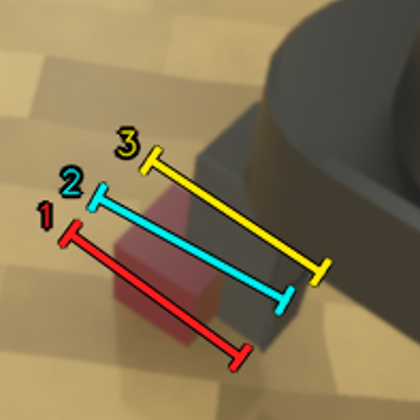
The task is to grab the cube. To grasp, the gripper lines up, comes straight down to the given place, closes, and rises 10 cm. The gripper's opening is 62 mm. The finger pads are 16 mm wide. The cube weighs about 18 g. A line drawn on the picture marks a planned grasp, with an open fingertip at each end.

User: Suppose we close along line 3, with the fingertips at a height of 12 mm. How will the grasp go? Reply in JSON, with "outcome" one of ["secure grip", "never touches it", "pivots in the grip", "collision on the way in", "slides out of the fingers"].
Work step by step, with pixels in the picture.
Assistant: Open fingertips: [150, 160] and [320, 272]
Way in: clear.
Between the pads: nothing. They close 3 mm to the side of it.
Answer: {"outcome": "never touches it"}
